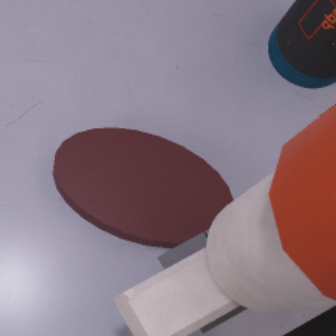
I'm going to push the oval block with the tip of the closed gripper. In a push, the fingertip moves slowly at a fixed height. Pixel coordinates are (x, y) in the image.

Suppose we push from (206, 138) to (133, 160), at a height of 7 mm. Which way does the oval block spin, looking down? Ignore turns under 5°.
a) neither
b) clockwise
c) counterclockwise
c
